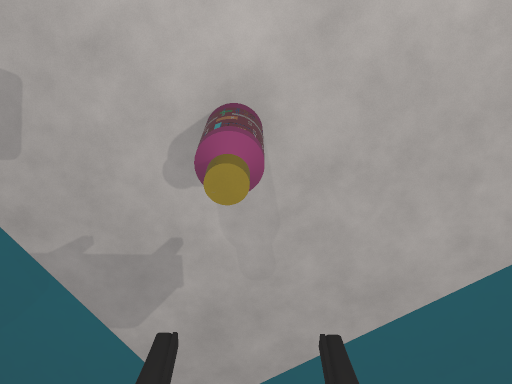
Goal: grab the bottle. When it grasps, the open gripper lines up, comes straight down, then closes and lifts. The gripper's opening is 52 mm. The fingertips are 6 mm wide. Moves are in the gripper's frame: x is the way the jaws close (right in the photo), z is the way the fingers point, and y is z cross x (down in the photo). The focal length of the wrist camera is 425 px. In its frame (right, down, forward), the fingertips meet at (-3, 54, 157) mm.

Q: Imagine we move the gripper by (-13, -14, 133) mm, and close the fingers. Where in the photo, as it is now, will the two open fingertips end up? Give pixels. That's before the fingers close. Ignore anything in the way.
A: (190, 166) and (272, 168)

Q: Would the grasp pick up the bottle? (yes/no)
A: yes
